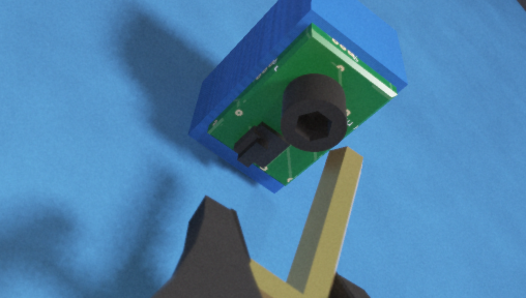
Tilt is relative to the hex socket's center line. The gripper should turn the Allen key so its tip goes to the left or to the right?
So the tip goes to the left.
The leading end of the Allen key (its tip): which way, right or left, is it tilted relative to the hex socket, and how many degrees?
Right, 11.5°
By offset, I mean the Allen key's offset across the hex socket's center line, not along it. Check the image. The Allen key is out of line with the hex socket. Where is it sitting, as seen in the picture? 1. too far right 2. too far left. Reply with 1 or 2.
1
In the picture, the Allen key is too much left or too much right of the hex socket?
Too much right
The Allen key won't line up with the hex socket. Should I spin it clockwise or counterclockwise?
Spin it 7.8° clockwise.
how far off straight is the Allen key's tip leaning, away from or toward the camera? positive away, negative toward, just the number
+2.5°
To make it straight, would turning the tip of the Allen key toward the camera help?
Yes
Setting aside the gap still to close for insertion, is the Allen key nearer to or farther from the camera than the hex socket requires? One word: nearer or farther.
farther
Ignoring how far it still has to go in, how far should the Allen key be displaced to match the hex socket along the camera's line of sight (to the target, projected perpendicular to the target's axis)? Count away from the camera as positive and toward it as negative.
-2 mm
